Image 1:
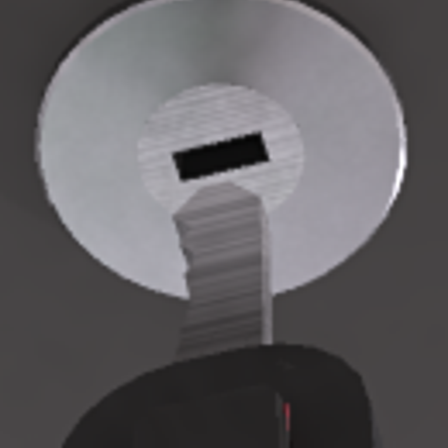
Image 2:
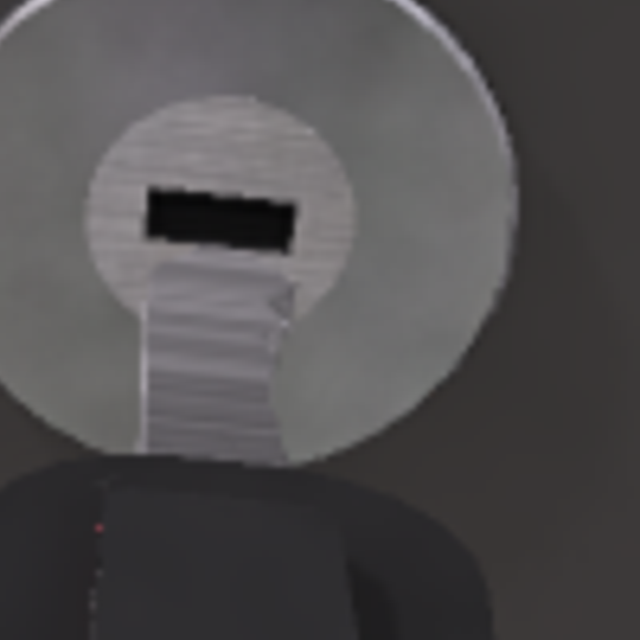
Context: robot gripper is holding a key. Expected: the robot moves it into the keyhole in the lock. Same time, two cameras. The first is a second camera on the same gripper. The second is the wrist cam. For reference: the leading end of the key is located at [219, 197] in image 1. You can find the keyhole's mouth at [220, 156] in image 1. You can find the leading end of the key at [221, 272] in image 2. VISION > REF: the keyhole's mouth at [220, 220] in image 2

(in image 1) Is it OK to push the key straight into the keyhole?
Yes. It's lined up and straight, so slide it straight in.
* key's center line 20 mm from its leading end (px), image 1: [218, 364]
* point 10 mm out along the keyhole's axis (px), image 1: [220, 231]
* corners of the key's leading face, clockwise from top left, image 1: [201, 187], [228, 181], [237, 208], [211, 214]
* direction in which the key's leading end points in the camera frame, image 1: [0.00, -0.62, 0.78]
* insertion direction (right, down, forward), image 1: [0.00, -0.62, 0.78]
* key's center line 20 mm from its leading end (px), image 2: [222, 485]
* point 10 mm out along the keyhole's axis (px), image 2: [221, 314]
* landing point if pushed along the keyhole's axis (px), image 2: [221, 220]
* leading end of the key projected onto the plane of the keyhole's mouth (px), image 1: [220, 156]
